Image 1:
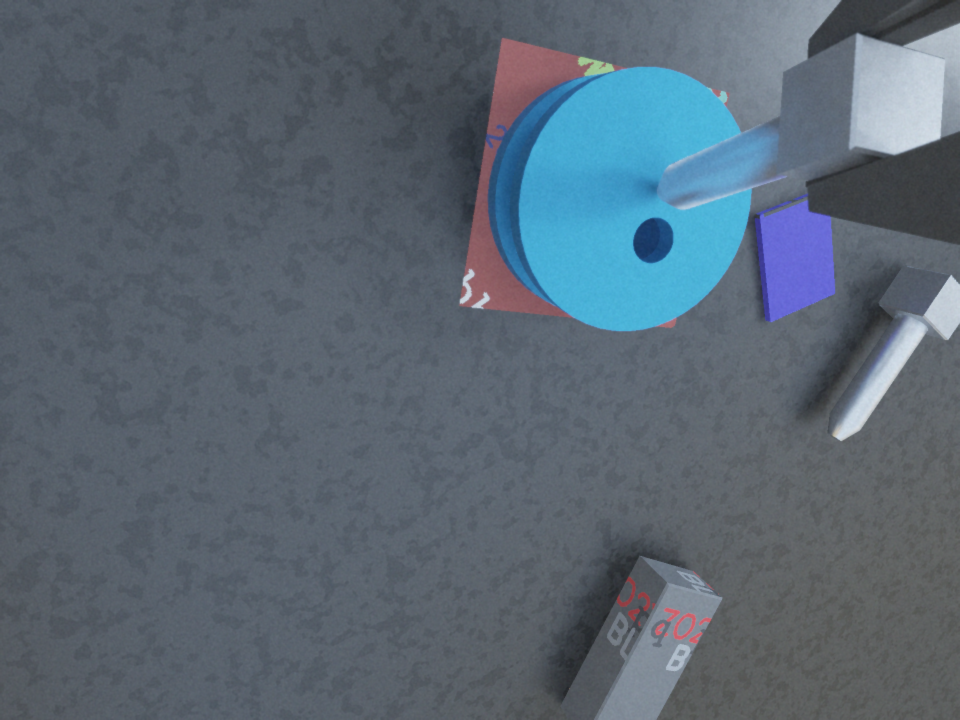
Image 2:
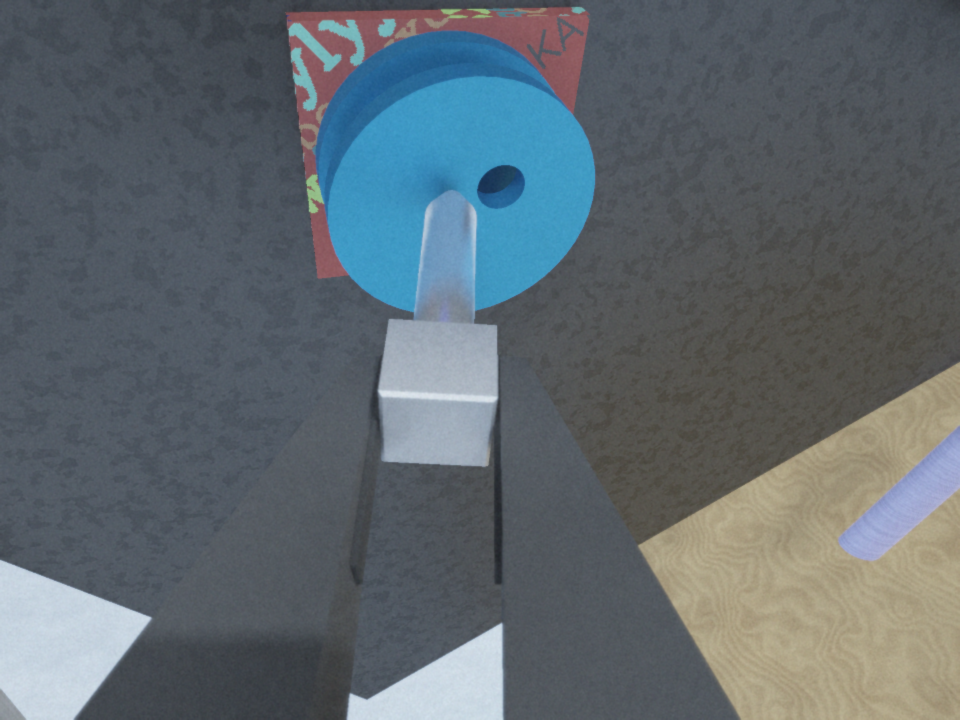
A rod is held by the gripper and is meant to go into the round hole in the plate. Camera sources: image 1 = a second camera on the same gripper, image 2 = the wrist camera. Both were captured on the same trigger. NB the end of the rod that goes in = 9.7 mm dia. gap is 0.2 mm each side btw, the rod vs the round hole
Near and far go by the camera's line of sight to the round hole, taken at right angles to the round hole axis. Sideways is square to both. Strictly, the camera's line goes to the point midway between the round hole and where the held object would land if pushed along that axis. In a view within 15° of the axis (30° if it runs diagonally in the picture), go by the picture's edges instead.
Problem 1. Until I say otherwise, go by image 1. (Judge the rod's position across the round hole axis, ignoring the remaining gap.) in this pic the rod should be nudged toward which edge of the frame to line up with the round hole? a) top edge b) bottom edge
b

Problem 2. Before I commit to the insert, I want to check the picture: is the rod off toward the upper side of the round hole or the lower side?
It's off toward the upper side in the picture.

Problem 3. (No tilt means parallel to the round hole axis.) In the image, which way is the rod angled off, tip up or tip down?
Tip down

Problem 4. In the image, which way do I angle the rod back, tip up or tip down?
Tip up

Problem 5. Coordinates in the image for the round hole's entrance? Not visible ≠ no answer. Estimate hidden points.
[653, 240]

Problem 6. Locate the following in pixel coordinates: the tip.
[666, 191]

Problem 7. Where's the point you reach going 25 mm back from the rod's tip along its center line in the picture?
[744, 161]

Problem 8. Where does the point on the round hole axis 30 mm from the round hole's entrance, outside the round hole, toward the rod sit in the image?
[740, 263]

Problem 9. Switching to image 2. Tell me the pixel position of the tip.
[452, 199]

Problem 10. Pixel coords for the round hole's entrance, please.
[501, 187]

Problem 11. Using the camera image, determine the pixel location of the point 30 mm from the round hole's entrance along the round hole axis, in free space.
[552, 281]

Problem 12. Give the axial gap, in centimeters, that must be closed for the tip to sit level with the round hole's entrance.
0.2 cm

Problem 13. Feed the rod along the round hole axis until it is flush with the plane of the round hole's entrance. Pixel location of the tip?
[449, 194]

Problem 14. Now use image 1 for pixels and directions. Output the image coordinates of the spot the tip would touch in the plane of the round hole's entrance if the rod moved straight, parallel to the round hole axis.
[661, 191]
